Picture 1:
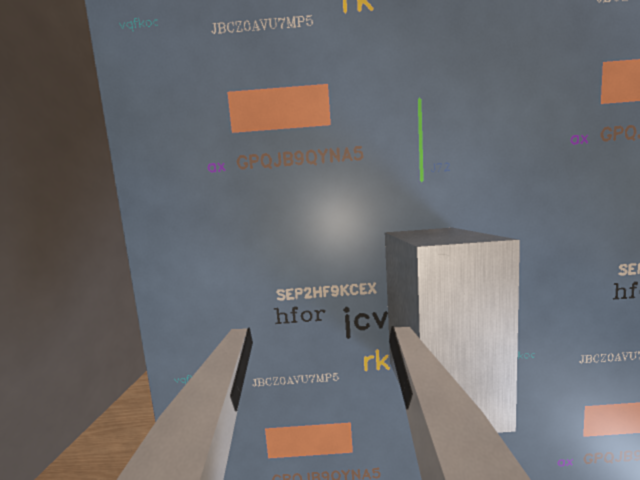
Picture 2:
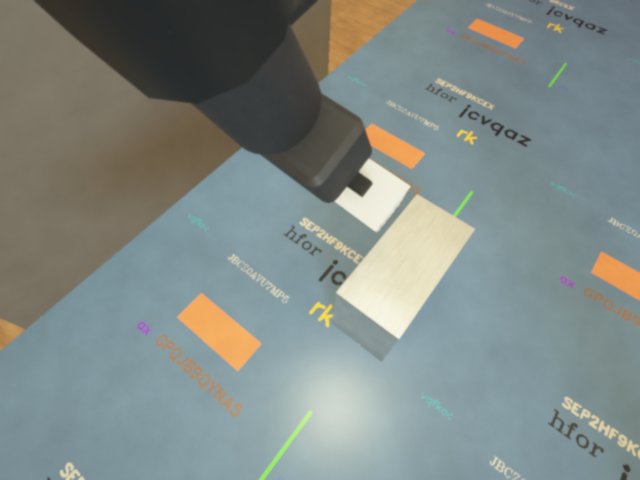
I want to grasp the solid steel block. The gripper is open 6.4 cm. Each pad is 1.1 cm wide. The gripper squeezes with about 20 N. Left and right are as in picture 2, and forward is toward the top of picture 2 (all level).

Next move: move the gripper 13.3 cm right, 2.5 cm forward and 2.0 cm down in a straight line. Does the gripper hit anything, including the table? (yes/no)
yes
